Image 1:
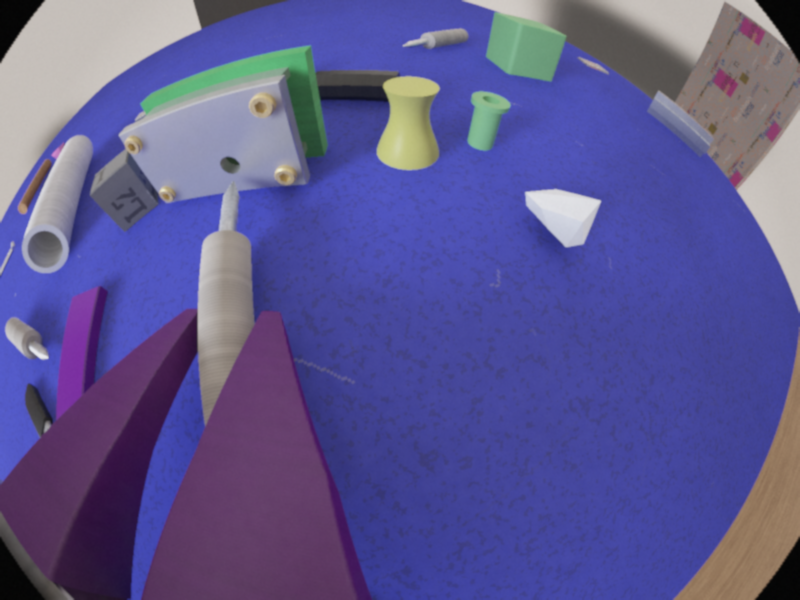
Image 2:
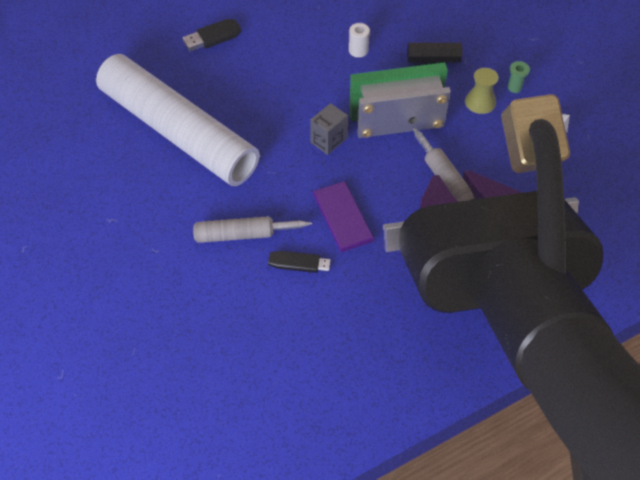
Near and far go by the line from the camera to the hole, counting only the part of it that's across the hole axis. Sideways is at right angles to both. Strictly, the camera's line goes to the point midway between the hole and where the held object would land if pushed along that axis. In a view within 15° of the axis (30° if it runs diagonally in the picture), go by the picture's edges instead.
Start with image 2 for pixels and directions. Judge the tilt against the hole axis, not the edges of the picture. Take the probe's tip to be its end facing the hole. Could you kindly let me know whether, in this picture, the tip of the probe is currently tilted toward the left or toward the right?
The tip is tilted toward the left.

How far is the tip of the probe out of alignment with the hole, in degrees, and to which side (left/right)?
17 degrees, left

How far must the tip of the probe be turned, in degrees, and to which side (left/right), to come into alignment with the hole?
17 degrees, right

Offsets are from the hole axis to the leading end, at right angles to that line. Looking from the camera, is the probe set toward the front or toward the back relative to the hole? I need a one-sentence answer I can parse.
It is set toward the back.

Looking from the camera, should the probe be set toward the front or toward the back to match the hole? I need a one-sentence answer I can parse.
It should be set toward the front.

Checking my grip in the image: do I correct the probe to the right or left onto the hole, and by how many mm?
Right, 1.4 mm

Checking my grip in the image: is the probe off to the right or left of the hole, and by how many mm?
Left, 1.4 mm

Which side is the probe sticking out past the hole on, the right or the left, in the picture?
left
